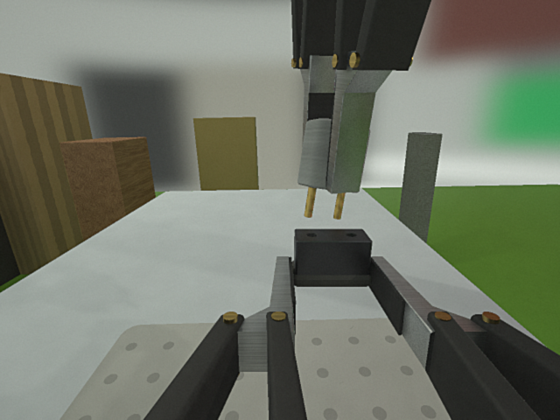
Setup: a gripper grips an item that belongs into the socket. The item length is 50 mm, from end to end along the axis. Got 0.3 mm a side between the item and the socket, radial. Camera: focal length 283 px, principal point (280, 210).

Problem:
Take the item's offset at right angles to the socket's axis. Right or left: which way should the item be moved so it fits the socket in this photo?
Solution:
right

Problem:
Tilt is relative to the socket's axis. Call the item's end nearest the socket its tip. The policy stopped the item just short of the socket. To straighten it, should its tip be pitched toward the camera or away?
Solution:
Its tip should be pitched away from the camera.

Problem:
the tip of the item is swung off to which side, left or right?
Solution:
left

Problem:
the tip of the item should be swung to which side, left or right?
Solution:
right

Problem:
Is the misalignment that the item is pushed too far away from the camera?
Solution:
Yes

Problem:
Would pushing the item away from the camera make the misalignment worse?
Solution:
Yes
